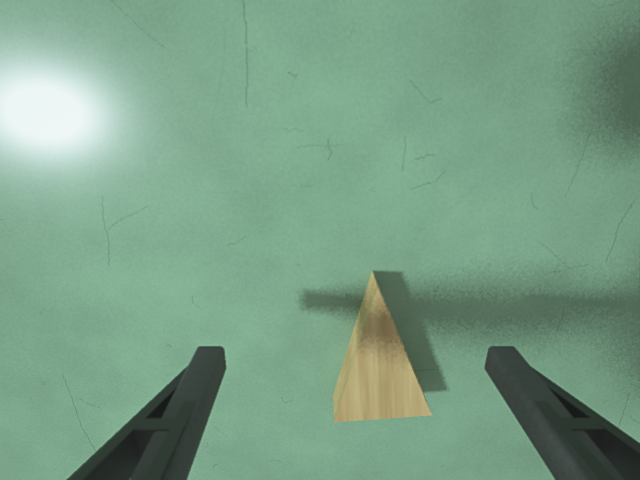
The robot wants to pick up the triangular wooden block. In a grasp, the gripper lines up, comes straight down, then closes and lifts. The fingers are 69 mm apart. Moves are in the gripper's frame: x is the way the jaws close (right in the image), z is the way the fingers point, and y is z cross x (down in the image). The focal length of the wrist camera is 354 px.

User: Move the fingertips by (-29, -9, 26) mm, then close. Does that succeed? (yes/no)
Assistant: no
